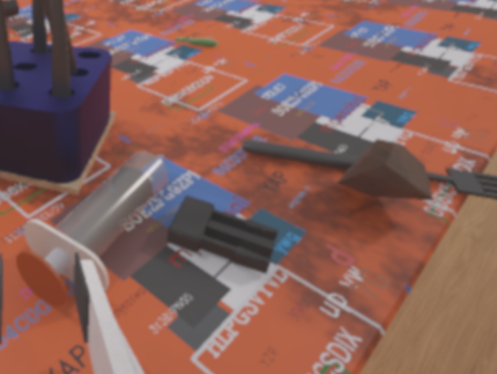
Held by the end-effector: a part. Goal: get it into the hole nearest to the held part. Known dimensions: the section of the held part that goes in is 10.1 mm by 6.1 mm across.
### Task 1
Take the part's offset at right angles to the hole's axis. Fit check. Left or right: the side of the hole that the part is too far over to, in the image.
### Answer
Left

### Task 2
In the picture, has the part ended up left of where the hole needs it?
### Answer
Yes

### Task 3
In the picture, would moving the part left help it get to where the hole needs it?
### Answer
No

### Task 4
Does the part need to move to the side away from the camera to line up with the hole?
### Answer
Yes

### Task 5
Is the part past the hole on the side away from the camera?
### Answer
No

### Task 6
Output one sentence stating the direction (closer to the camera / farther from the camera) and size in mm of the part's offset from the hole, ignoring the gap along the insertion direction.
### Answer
The part is 7 mm closer to the camera.

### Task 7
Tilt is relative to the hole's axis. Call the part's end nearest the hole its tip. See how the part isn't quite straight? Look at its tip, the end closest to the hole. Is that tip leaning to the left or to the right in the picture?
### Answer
Right

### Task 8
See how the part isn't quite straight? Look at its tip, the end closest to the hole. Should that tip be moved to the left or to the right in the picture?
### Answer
Left
